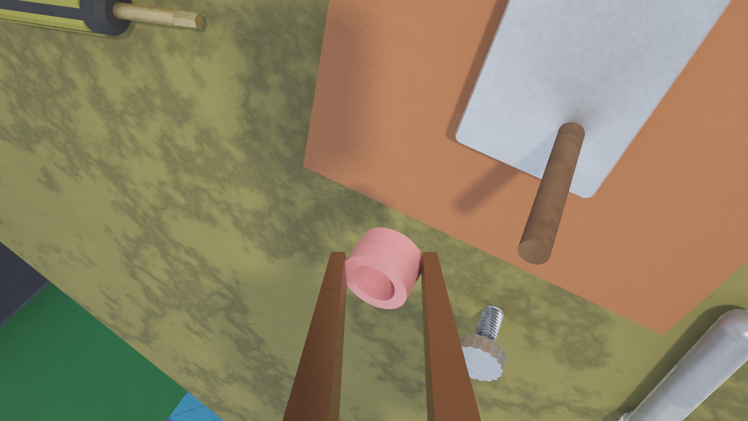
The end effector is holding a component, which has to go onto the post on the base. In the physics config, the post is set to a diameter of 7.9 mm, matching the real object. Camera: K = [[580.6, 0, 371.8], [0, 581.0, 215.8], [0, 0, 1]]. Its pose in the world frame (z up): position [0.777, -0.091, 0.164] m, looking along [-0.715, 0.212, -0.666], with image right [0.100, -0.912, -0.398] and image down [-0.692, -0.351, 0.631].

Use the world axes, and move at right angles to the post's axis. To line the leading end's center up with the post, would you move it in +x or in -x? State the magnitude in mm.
+x, 7 mm
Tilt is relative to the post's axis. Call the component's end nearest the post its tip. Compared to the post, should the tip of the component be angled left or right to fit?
Left.
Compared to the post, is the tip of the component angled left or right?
Right.
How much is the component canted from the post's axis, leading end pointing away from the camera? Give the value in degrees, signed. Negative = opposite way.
-0.7
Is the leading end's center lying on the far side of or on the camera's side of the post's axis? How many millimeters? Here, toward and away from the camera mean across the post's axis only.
far side, 9 mm
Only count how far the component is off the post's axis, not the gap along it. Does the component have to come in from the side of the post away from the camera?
Yes
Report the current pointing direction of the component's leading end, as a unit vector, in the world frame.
[0.01, -0.05, -1.00]
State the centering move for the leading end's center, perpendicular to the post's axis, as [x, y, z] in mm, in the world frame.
[7.4, -32.1, 0.0]
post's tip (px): (533, 252)
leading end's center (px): (392, 253)
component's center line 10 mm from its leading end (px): (375, 280)
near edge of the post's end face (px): (539, 242)
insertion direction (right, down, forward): [0.40, -0.63, 0.67]
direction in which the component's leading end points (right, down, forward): [0.44, -0.62, 0.65]
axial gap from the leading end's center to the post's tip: 11 mm
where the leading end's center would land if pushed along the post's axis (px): (407, 226)
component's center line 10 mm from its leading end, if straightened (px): (377, 281)
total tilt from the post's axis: 3.0°
